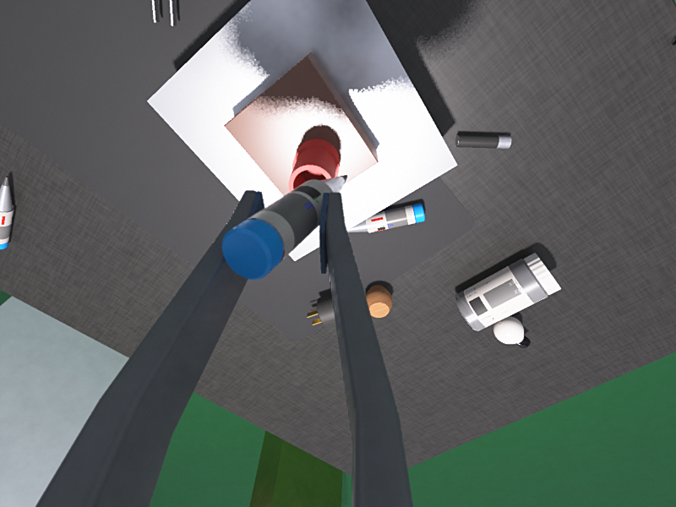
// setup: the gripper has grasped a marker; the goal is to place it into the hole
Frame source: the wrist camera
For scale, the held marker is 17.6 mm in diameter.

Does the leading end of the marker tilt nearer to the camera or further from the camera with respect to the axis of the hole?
Further
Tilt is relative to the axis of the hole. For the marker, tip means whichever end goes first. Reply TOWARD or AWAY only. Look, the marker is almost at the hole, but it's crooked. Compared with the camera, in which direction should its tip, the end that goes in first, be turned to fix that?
TOWARD
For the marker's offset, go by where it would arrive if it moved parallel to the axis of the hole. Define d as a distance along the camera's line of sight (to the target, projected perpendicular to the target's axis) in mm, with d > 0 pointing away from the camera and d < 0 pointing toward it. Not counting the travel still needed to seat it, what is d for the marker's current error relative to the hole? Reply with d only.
-17.4
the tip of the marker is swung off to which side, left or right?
right
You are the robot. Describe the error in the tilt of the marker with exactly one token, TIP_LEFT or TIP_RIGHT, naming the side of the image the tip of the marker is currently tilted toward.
TIP_RIGHT
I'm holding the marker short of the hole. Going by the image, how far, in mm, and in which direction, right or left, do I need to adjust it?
17.9 mm, left
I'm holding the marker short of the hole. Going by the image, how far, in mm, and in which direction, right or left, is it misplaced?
17.9 mm, right
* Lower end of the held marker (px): [346, 176]
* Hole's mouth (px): [311, 186]
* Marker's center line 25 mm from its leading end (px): [328, 190]
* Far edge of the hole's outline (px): [308, 203]
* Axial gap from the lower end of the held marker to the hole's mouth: 0.0185 m
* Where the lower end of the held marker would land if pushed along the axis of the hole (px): [346, 163]
